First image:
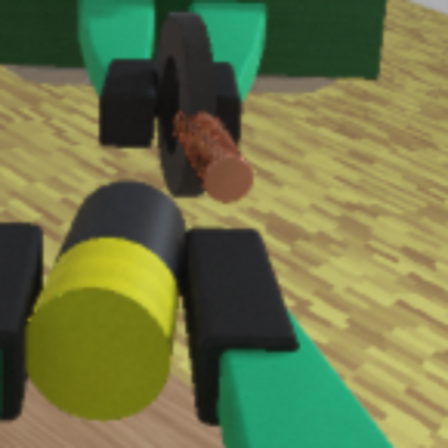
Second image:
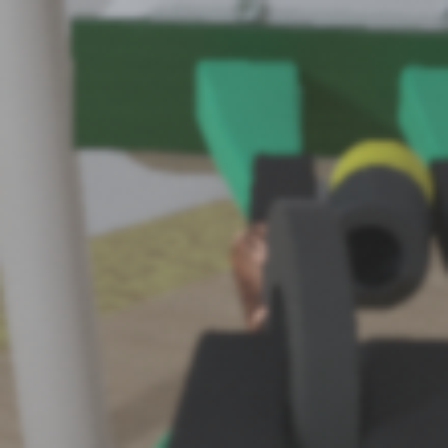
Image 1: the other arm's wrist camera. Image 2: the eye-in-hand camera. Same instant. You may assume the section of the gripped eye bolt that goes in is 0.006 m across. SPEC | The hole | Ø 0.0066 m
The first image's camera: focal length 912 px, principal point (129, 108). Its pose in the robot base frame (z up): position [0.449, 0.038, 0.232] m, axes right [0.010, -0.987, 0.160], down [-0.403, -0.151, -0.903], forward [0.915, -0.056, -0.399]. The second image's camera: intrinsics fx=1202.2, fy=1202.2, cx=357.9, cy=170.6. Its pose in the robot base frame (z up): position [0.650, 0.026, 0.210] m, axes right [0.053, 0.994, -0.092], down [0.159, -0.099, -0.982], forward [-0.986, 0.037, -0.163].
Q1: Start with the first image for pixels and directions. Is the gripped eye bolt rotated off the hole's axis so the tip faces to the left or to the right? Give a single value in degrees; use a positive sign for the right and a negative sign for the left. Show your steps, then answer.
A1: Tip at (229, 180)
30 mm back along its center line: (180, 100)
If it were straight, that would be at (231, 106)
The difference has a component of 51.6 px to the left
At about 6.98 px/mm, that's 51.6 / 6.98 = 7.4 mm
Its back end leans asin(7.4 / 30) = 14° that way, so its tip points to the right
So: +14
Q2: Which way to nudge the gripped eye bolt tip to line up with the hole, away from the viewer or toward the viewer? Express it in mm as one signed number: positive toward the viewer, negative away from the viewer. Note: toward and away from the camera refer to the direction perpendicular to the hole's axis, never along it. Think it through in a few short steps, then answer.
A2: The first image: tip at (229, 180), hole at (130, 233)
The second image: tip at (260, 253), hole at (371, 258)
Let g be the gap along the axis, d the offset away from the first image's camera, and s the offset to the right in the first image
s ≈ 9.7 mm
In the first image it looks 8.7 mm out along the axis: 0.42 g - 0.9 d + 0.11 s = 8.7
In the second image it looks 1.1 mm out along the axis: 0.35 g + 0.92 d + 0.18 s = 1.1
Solving: g = 9.2 mm, d = -4.2 mm
So: -4.2
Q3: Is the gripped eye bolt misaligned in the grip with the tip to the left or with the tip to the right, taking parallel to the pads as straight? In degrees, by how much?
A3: Right, 10°
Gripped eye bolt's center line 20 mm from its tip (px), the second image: (288, 337)
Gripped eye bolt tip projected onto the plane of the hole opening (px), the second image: (273, 222)
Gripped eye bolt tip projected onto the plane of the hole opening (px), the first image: (228, 211)
